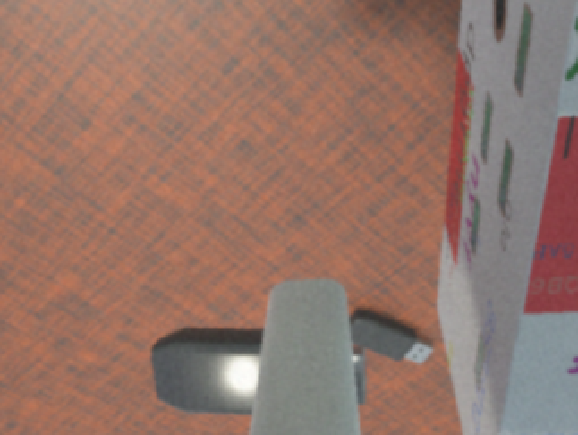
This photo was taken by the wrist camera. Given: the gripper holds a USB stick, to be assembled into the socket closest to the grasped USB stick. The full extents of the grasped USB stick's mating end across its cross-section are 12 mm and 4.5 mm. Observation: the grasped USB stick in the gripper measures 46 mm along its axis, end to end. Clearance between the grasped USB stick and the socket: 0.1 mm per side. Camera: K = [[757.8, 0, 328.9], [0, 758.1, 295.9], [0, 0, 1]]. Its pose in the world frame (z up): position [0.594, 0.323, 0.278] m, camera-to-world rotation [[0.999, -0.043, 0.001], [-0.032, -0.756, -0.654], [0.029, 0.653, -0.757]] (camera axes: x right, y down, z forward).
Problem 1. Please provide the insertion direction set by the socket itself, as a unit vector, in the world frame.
[1.00, 0.00, 0.00]
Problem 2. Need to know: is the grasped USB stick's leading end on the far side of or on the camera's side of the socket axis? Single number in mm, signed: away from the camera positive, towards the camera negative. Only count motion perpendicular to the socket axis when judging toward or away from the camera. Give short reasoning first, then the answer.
Leading end at (365, 375), socket at (479, 362)
Gap along the axis ≈ 24.9 mm
Pushed straight in, it lands at (481, 370)
Its miss has a component of 1.2 px towards the camera
Scale that way ≈ 0.91 px/mm
Offset = 1.2 / 0.91 = 1.3 mm
Answer: -1.3
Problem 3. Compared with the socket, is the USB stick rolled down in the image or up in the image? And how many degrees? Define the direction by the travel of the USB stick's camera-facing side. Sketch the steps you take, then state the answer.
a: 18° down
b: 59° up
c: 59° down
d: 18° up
Across its leading end, its midline runs from (364, 350) to (366, 399)
Matched to the socket, that would run from (364, 355) to (367, 394)
So it's rolled about 18° up in the image
Answer: d
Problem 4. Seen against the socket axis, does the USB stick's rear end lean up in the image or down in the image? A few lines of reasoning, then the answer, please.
Leading end at (365, 375)
30 mm back along its center line: (229, 371)
If it were straight, that would be at (225, 381)
The difference has a component of 10.2 px up in the image
At about 4.63 px/mm, that's 10.2 / 4.63 = 2.2 mm
Its rear end leans asin(2.2 / 30) = 4° that way, so its leading end points down in the image
Answer: up
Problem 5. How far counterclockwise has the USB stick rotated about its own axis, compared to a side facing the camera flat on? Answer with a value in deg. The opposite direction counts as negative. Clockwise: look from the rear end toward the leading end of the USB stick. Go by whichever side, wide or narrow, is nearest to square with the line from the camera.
-29
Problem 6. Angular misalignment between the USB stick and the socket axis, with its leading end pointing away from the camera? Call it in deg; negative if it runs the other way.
-8
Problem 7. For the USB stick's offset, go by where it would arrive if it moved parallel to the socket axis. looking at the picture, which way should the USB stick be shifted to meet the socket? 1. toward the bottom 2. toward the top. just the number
2
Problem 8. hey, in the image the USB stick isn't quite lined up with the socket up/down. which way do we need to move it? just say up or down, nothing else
up
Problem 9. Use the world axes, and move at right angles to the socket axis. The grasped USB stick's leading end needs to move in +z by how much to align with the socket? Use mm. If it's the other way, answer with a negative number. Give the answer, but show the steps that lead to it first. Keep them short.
Move down in the image ≈ -1.8 mm, along [0.00, -0.69, 0.73]
Move away from the camera ≈ 1.4 mm, along [0.00, -0.73, -0.69]
z: -1.8 × 0.73 + 1.4 × -0.69 = -2.3 mm
Answer: -2.3
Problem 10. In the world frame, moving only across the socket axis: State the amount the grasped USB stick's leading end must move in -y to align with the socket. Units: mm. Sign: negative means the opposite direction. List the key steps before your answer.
Move down in the image ≈ -1.8 mm, along [0.00, -0.69, 0.73]
Move away from the camera ≈ 1.4 mm, along [0.00, -0.73, -0.69]
y: -1.8 × -0.69 + 1.4 × -0.73 = 0.2 mm
Answer: -0.2
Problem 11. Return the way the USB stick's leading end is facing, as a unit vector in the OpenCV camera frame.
[0.99, 0.02, -0.15]
